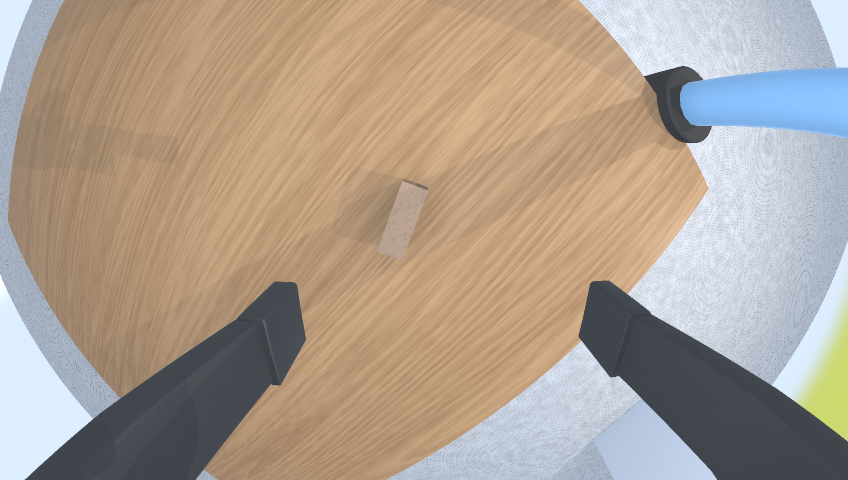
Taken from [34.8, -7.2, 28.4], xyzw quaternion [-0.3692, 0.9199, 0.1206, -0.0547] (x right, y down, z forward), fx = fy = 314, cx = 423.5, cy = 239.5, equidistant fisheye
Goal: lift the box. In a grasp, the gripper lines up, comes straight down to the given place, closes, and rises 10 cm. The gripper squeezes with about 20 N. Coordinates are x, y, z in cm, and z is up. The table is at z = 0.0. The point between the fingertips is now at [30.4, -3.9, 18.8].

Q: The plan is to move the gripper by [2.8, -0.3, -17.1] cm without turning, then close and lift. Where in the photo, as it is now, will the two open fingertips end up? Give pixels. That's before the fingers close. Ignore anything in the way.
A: [349, 195] and [471, 196]

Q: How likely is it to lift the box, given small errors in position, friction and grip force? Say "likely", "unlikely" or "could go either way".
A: likely
